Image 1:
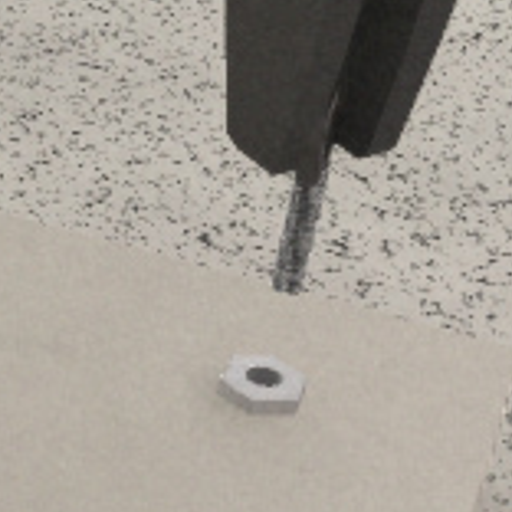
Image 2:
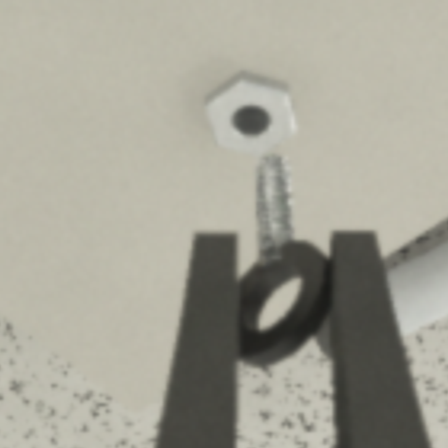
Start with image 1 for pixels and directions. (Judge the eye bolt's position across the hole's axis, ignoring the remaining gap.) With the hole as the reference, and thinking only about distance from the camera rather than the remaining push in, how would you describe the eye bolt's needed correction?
Closer to the camera
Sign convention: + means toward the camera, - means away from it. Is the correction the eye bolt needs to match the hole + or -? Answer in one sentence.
The correction is +.
